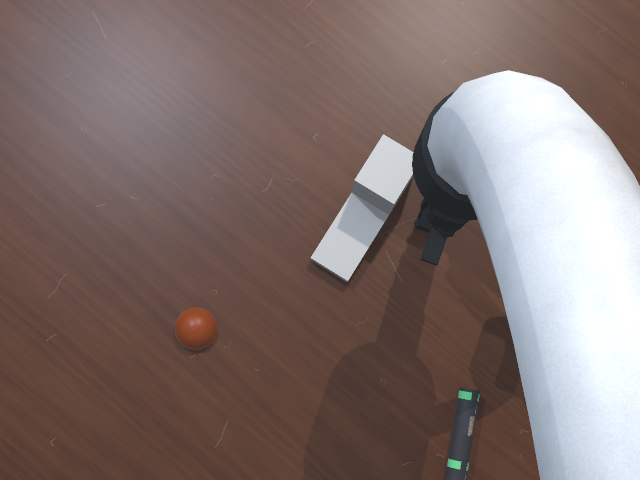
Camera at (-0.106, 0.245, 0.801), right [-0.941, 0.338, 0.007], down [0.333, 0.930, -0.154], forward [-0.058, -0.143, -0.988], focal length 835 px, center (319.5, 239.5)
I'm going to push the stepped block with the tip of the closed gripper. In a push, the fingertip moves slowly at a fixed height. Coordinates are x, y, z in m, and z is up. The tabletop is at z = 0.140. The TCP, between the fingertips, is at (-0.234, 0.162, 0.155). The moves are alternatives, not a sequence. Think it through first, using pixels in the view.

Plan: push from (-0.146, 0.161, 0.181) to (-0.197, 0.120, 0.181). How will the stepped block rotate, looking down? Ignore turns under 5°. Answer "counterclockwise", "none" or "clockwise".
Center of mass: (376, 192)
Path: (326, 244) to (371, 172)
Looking along the push, its line passes 0.010 m left of the center of mass.
Pushing on the left turns it clockwise.
Answer: clockwise

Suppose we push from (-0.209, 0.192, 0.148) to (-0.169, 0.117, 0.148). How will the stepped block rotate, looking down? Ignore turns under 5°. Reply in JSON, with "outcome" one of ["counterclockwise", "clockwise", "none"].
Center of mass: (376, 192)
Path: (414, 260) to (334, 189)
Looking along the push, its line passes 0.018 m left of the center of mass.
Pushing on the left turns it clockwise.
Answer: {"outcome": "clockwise"}
